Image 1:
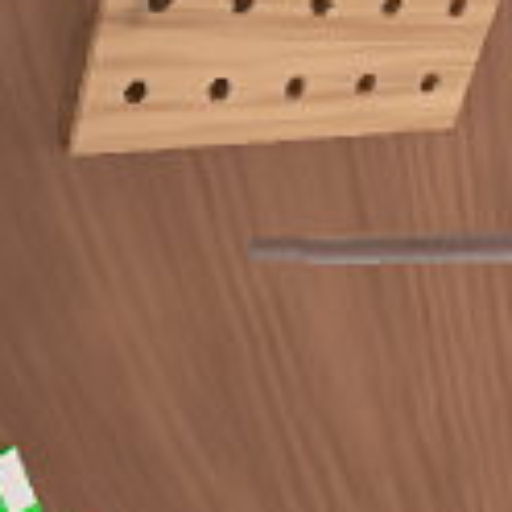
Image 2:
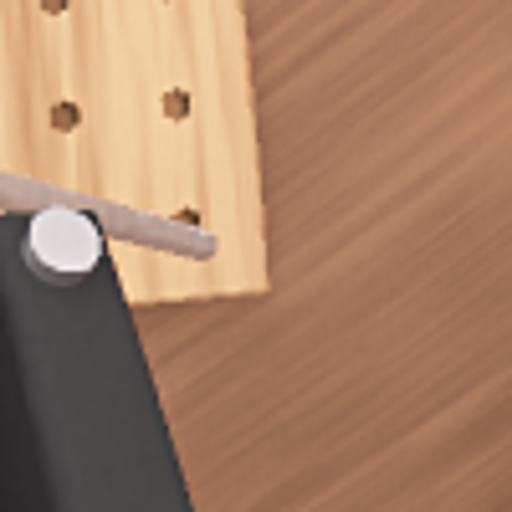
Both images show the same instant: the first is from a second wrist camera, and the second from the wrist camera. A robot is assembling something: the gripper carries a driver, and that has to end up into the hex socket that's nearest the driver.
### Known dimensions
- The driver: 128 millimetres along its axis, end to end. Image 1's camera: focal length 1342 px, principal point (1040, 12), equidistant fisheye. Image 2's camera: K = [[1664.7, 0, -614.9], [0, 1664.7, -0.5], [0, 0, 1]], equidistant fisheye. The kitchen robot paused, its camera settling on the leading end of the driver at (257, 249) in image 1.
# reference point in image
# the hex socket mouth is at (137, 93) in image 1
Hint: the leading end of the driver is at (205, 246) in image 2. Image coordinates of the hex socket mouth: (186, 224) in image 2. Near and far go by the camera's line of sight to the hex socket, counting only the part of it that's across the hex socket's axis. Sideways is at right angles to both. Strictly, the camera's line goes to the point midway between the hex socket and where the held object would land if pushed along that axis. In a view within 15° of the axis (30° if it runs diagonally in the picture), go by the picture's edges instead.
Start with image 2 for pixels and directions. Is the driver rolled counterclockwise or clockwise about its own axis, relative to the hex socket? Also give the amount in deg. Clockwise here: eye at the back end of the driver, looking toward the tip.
Unclear from this view: somewhere between 37° clockwise and 7° counterclockwise. A closer look or another angle would help.
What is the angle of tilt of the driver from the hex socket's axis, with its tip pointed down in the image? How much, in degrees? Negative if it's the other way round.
+10
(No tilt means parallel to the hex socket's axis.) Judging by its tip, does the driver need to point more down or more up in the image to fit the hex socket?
up
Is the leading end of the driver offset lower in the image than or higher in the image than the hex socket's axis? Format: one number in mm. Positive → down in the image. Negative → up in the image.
+2.6
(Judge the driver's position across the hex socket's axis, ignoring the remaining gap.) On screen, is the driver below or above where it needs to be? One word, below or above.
below
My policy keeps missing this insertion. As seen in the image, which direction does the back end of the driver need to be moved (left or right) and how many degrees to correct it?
Right, 33 degrees
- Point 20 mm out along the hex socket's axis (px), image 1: (198, 165)
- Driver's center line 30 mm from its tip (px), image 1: (431, 247)
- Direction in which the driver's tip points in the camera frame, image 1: [-0.98, 0.09, 0.18]
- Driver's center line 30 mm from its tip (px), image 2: (53, 204)
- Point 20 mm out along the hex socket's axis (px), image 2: (194, 223)
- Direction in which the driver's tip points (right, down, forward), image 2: [0.84, 0.24, 0.49]
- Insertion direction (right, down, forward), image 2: [0.42, 0.14, 0.90]
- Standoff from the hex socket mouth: 40.5 mm
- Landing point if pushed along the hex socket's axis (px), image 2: (187, 244)
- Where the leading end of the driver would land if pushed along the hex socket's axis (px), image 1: (123, 93)
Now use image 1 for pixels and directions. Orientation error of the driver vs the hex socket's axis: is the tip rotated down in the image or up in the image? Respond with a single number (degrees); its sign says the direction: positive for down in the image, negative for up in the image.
+32
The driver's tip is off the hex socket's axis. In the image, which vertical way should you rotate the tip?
Up
